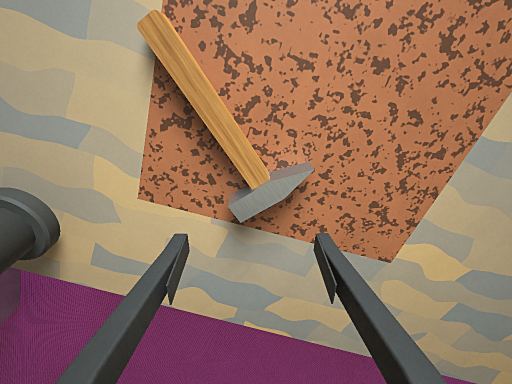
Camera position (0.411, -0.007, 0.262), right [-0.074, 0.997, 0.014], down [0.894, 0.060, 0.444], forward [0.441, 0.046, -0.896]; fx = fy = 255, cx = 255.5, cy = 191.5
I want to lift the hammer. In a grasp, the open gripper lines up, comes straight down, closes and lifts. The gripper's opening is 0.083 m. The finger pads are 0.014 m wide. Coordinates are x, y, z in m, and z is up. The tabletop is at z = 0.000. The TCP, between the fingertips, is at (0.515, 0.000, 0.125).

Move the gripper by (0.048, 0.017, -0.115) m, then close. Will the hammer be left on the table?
Yes

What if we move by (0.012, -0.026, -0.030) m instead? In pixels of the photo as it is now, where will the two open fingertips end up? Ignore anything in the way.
(164, 228) and (270, 228)

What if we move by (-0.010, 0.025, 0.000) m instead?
(226, 231) and (354, 231)

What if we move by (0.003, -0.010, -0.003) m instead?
(175, 242) and (298, 242)

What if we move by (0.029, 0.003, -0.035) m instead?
(203, 244) and (302, 244)
